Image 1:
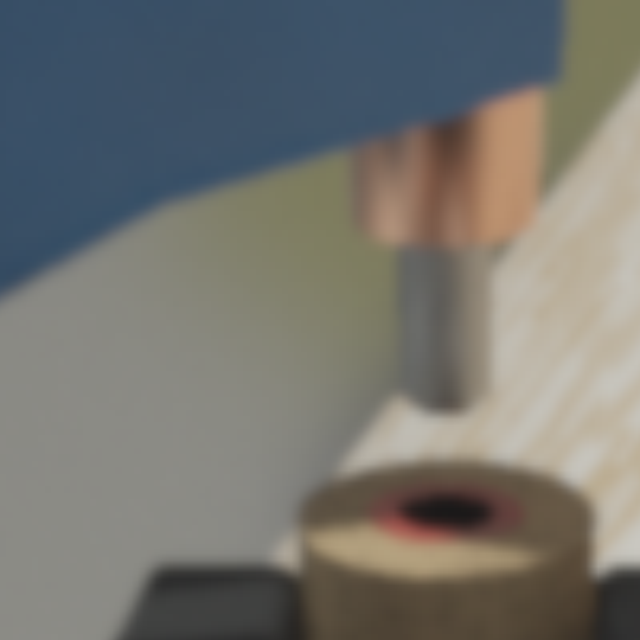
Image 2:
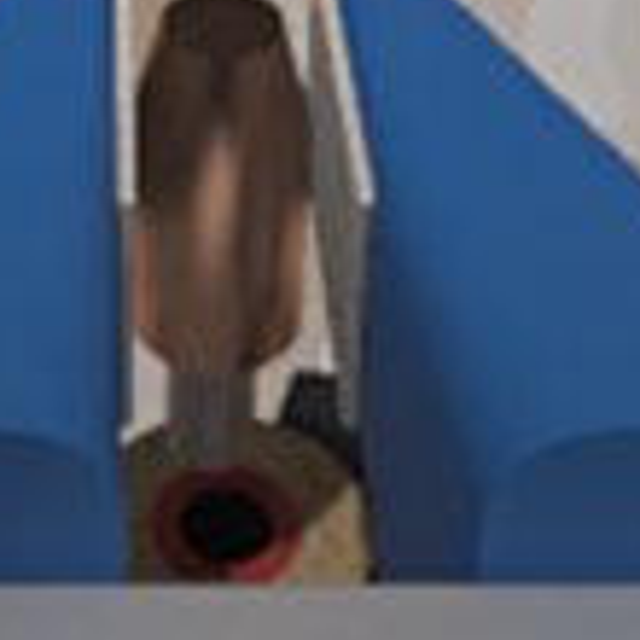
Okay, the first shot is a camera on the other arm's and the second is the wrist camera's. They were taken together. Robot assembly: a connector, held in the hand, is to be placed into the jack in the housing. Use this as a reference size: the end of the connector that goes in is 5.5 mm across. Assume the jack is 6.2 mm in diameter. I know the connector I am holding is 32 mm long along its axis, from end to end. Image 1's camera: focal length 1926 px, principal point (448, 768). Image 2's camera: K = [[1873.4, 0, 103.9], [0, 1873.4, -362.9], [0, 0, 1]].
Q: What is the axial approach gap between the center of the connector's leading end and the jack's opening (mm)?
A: 6.4 mm

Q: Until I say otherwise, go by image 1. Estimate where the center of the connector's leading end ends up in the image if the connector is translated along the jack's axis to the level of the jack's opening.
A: (446, 505)

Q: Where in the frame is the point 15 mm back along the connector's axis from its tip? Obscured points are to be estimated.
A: (443, 148)

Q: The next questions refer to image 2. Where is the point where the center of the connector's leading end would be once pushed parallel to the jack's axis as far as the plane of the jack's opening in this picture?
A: (207, 520)

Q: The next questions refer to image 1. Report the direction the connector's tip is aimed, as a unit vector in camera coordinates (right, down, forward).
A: [0.01, 0.86, 0.50]

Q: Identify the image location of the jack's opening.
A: (446, 513)

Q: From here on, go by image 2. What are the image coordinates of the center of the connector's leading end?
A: (210, 444)

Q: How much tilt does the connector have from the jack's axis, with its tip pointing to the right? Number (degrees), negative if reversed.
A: 0

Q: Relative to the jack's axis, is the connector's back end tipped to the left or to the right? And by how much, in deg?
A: 0 degrees

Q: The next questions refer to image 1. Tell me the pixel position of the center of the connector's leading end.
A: (446, 405)

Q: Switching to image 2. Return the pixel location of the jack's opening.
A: (225, 526)

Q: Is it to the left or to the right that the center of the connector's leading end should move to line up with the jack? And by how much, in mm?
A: right, 1.2 mm

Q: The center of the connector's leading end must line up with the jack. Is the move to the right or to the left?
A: right

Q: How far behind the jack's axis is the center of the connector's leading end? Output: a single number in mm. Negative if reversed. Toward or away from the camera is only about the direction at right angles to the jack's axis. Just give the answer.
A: +0.4

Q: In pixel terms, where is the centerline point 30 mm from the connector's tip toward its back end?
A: (222, 43)
